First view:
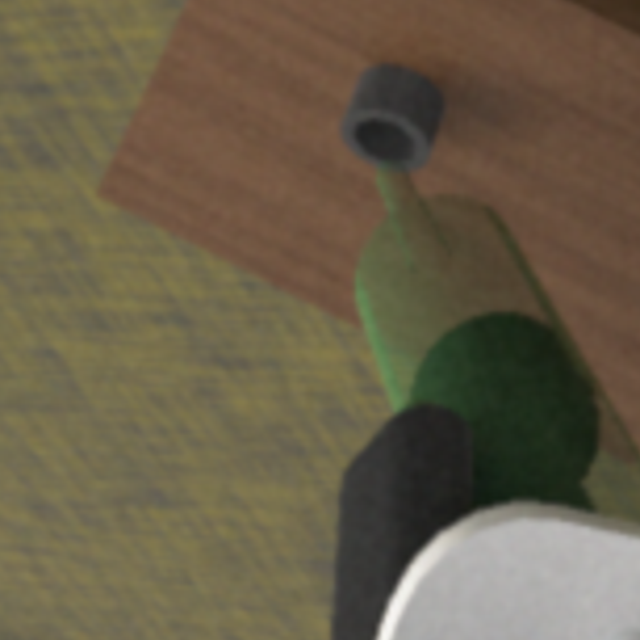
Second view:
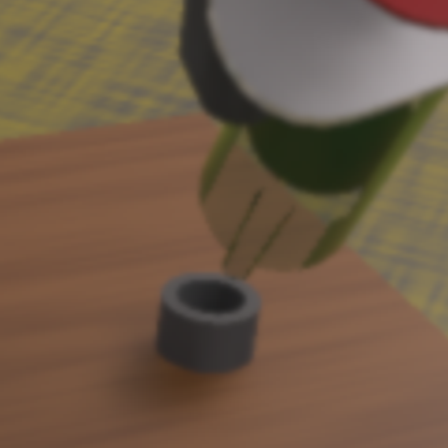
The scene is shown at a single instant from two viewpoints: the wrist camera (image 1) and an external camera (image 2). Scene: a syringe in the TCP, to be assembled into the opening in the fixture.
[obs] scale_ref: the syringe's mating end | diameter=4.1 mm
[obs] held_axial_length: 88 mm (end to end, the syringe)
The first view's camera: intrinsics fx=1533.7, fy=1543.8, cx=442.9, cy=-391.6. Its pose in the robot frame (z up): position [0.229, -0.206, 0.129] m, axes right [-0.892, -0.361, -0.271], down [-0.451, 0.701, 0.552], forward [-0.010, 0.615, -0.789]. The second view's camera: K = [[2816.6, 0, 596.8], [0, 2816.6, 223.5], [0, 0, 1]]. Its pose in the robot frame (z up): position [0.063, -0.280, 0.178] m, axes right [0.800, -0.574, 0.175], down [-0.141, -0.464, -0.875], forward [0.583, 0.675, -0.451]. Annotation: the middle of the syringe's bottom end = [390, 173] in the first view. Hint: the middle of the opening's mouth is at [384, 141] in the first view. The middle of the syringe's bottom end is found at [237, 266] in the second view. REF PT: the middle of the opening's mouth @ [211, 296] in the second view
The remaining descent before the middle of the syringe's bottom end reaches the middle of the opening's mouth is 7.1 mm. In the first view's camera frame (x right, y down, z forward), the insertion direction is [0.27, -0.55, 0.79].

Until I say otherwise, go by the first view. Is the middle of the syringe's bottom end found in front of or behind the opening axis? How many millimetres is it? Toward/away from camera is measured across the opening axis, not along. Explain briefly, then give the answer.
The first view: tip at [390, 173], opening at [384, 141]
The second view: tip at [237, 266], opening at [211, 296]
Let g be the gap along the axis, d the offset away from the first view's camera, and s the offset to the right in the first view
s ≈ 1.8 mm
In the first view it looks 2.8 mm out along the axis: 0.83 g + 0.56 d = 2.8
In the second view it looks 2.3 mm across the axis (right is positive): -0.66 d - 0.75 s = 2.3
Solving: g = 7.1 mm, d = -5.5 mm
=> In front, 5.5 mm

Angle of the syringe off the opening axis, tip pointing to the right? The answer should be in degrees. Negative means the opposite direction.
-19

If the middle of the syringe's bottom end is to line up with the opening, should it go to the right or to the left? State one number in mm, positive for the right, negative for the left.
-1.8

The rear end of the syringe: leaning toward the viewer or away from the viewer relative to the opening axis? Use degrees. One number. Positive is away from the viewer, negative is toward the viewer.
-38

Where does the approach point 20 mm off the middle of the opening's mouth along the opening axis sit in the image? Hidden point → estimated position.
[327, 300]

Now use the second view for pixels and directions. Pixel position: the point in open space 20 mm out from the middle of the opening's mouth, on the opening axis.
[233, 132]

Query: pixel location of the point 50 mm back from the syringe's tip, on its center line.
[340, 91]

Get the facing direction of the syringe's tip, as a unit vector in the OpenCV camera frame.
[-0.30, 0.33, 0.90]

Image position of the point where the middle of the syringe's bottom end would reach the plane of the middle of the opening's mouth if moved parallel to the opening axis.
[229, 323]

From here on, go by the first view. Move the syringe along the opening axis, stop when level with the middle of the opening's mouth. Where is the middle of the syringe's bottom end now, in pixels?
[409, 120]
